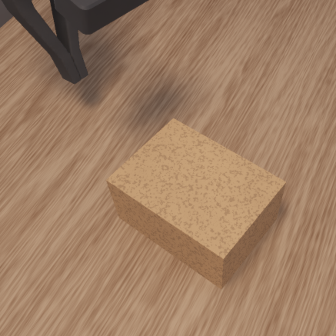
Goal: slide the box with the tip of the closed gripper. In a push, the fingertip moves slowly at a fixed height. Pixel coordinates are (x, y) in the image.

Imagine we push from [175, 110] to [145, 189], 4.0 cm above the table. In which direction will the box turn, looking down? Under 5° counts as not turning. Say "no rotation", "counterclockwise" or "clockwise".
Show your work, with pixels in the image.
In the image, it goes mostly down.
The center of mass is at [196, 201]. Projected to the push's height, it's at [196, 193].
The push's line passes left of the center of mass.
Pushing down, left of the center of mass, turns it counterclockwise.
Answer: counterclockwise
